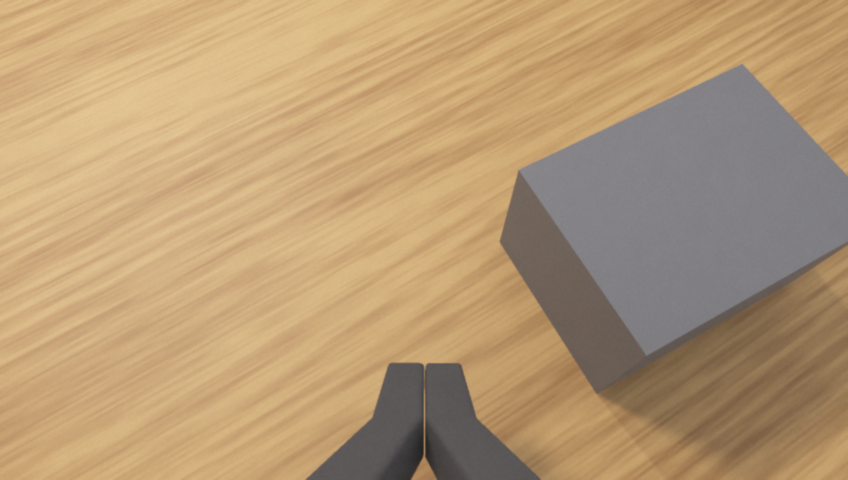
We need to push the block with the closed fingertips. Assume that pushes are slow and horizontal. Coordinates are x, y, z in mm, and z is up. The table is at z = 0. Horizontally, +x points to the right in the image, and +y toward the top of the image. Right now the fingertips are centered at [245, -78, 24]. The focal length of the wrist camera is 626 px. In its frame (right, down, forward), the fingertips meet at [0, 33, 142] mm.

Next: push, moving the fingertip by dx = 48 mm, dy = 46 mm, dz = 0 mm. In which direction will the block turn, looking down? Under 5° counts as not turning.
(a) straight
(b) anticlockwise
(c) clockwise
c

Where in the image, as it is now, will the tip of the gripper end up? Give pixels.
[612, 202]
